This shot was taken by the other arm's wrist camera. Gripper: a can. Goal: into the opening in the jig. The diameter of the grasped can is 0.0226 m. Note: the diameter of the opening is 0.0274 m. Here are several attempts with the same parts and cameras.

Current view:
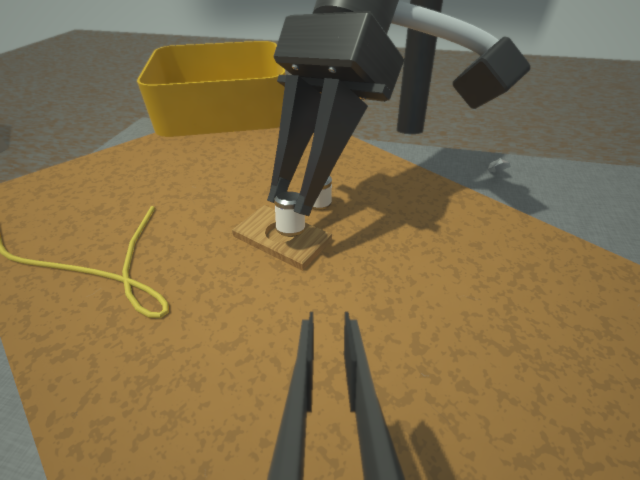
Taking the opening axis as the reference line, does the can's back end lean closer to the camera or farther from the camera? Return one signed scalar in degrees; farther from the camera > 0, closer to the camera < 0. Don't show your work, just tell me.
13
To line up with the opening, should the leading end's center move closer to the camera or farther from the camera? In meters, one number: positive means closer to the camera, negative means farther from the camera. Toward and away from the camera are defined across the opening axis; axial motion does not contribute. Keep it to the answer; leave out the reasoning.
-0.0136
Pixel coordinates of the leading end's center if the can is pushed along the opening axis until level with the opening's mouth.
(291, 241)
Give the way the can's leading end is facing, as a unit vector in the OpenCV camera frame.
[-0.01, 0.86, 0.51]

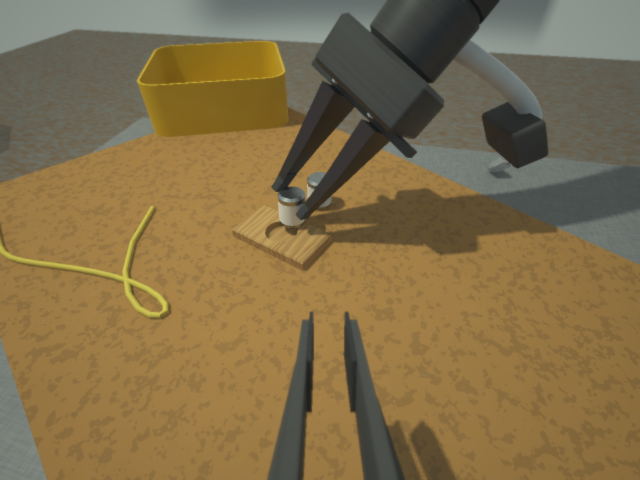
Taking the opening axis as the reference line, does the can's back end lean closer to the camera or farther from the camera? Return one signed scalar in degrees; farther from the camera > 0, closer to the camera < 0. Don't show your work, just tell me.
1
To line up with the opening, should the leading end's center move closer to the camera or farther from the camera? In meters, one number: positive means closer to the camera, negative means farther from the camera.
0.0108
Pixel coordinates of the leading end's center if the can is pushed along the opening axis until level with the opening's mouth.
(292, 222)
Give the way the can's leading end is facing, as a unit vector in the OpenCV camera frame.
[-0.02, 0.74, 0.67]

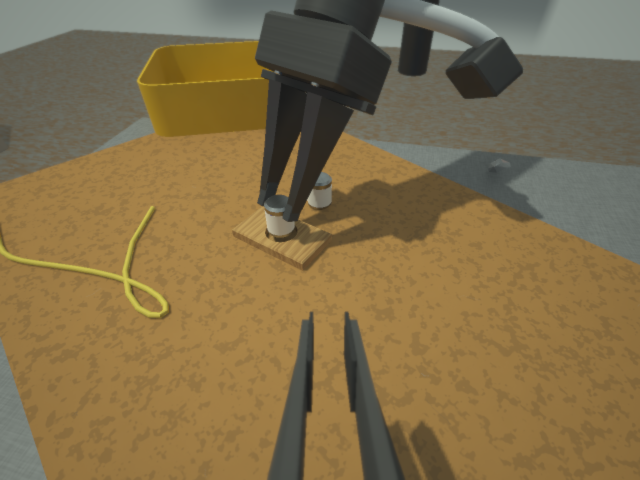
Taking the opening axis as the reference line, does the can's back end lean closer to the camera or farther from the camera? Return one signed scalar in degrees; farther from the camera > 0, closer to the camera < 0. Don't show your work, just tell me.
0
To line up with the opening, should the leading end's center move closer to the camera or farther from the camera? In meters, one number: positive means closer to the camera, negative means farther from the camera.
0.0000
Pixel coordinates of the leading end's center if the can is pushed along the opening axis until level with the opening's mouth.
(281, 231)
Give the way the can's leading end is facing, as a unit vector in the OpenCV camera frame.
[0.00, 0.72, 0.69]
